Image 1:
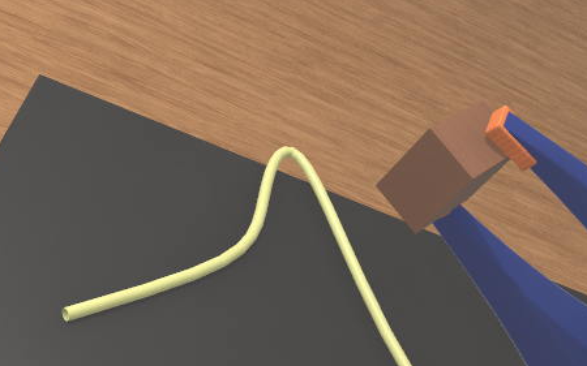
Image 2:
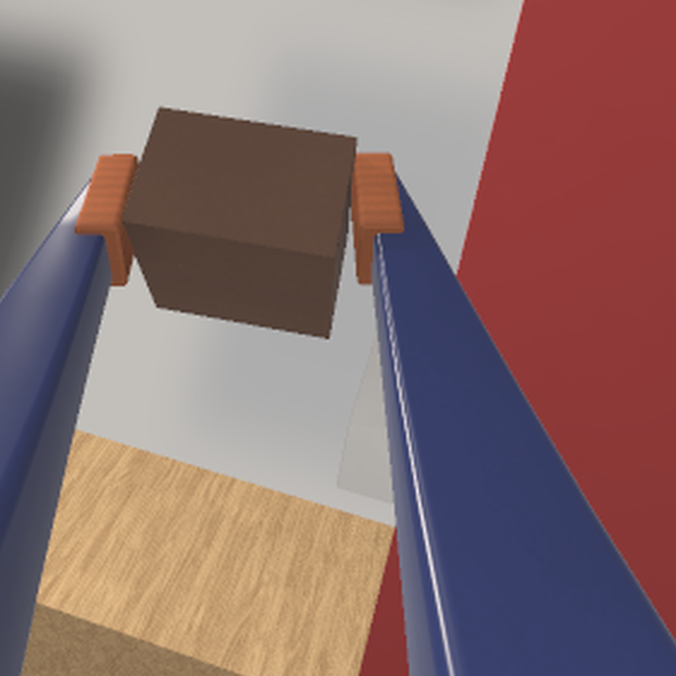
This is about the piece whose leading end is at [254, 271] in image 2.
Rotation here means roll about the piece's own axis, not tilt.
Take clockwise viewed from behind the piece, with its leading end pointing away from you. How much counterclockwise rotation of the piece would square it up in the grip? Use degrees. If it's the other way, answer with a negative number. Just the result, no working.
+11
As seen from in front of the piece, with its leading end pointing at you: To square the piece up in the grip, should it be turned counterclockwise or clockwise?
Clockwise
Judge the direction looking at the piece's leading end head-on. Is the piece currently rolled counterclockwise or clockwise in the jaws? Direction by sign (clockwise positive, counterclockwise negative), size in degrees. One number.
-11
